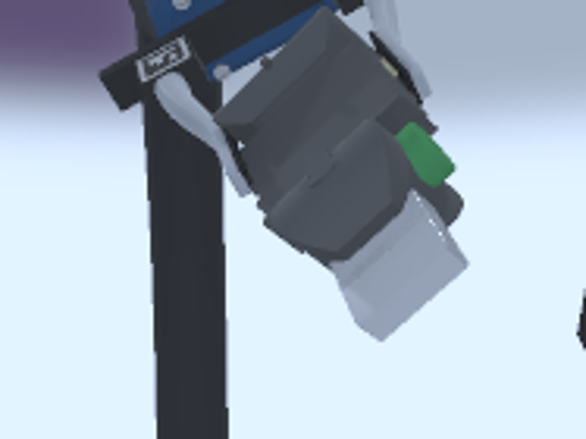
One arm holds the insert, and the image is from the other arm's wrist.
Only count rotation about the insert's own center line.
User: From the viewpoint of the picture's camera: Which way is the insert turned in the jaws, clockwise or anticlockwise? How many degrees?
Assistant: Anticlockwise, 19 deg

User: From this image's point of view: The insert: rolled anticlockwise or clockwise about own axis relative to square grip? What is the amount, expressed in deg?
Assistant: Anticlockwise, 19 deg
